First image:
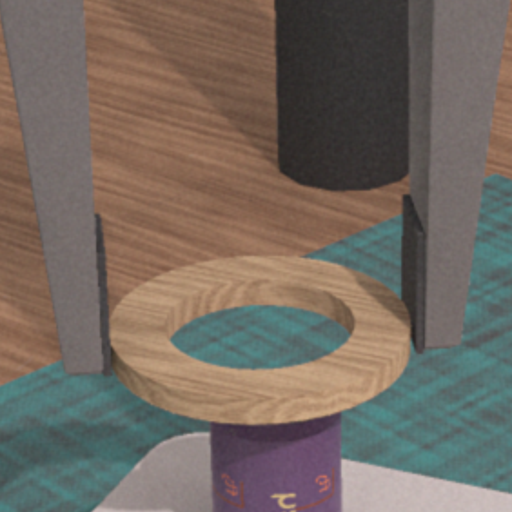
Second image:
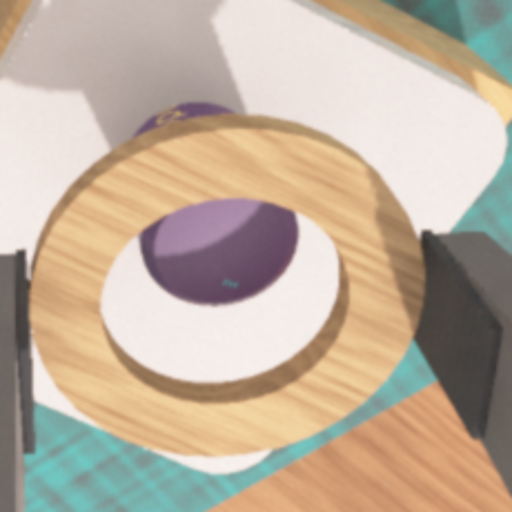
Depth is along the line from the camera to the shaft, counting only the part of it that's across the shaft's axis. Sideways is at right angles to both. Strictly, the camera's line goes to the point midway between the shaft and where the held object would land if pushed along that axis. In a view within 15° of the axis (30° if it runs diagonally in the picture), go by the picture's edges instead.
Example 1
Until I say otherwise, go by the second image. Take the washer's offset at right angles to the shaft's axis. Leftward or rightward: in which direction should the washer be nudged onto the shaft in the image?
Rightward
